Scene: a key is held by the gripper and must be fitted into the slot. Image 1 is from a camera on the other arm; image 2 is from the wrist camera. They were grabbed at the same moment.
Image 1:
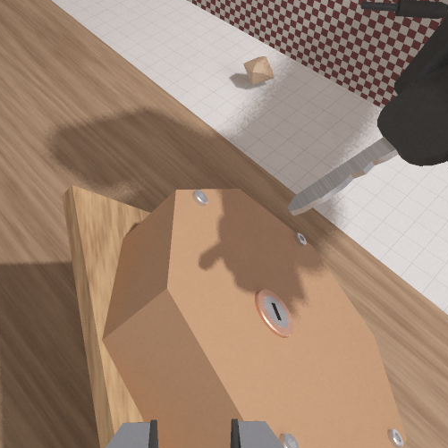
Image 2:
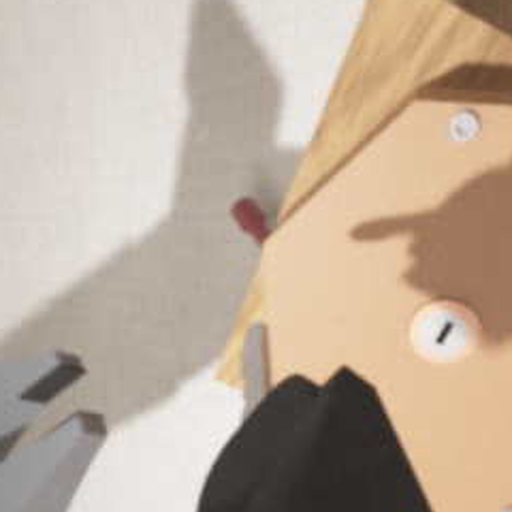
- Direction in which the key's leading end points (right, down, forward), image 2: [-0.16, -0.51, 0.84]
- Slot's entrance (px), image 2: (444, 333)

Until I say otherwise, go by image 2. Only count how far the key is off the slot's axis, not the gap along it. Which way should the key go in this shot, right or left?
It should go right.

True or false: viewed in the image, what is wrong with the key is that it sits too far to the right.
False
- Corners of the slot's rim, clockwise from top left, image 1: (270, 302), (274, 303), (281, 320), (277, 319)
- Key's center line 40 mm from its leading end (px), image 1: (432, 118)
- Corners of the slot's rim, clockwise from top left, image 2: (447, 320), (454, 324), (441, 345), (433, 342)
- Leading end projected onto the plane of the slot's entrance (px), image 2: (291, 259)
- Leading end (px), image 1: (290, 211)
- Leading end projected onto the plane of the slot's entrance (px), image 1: (189, 289)
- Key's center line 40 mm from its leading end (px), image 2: (258, 466)
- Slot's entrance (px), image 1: (276, 311)
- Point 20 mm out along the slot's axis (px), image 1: (321, 281)

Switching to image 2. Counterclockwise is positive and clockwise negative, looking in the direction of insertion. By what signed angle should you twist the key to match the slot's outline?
+15°

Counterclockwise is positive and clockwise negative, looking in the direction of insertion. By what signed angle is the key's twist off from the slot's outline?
-15°
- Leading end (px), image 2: (253, 328)

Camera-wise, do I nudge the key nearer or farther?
farther

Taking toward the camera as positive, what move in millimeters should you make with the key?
-11.9 mm

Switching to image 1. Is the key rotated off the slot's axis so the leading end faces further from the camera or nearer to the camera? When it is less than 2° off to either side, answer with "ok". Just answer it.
Nearer

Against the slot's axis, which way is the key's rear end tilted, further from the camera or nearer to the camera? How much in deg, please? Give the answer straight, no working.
Further, 14°
